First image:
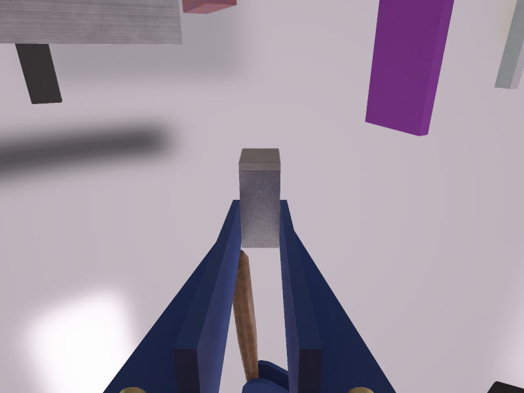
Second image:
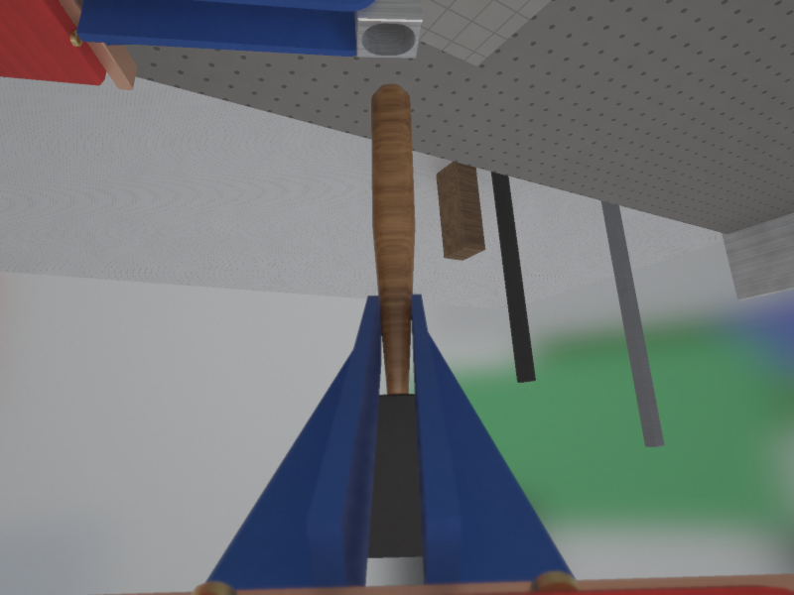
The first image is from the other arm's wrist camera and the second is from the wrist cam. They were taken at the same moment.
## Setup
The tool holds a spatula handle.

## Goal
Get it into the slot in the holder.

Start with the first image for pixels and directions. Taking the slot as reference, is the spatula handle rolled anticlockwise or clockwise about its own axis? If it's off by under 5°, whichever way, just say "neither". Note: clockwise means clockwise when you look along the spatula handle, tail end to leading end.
anticlockwise
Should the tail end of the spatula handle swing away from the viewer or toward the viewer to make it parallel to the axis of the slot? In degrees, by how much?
3° away
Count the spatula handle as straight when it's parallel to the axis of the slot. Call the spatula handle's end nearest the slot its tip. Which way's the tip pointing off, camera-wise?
Away from the camera.
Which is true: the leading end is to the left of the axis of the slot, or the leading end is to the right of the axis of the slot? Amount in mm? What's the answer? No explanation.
11.4 mm left
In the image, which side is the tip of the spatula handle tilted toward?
Left
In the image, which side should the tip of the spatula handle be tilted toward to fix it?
Right
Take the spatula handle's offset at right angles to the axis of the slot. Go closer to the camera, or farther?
Closer.
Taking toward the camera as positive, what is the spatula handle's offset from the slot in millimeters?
-1.7 mm
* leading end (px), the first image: [237, 253]
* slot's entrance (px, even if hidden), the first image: [260, 236]
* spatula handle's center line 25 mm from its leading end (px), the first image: [242, 296]
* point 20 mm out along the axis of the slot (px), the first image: [261, 272]
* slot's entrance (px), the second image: [388, 40]
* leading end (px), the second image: [390, 90]
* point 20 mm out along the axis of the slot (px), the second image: [392, 94]
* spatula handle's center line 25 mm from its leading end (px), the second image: [392, 153]
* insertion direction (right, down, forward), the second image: [-0.07, -0.97, 0.24]
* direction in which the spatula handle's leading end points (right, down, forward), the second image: [-0.03, -0.95, 0.32]
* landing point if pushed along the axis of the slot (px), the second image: [388, 65]
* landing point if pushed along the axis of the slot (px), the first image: [236, 235]
